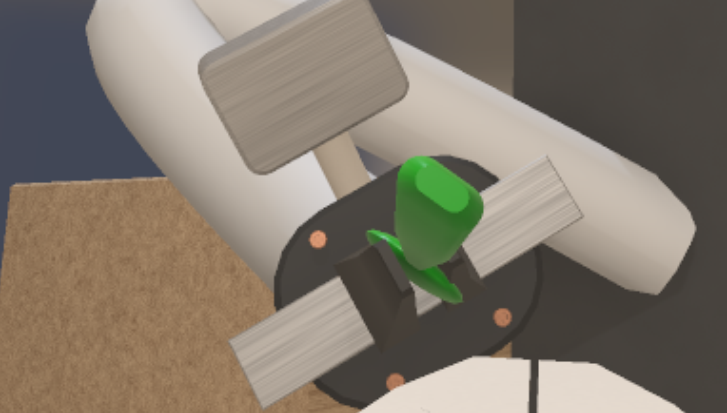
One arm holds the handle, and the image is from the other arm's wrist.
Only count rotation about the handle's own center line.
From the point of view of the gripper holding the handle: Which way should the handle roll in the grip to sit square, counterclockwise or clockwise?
Counterclockwise

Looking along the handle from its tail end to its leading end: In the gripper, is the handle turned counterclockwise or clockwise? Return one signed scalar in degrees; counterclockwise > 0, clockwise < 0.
-25

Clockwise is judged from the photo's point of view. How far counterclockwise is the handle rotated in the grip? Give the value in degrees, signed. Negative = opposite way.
25
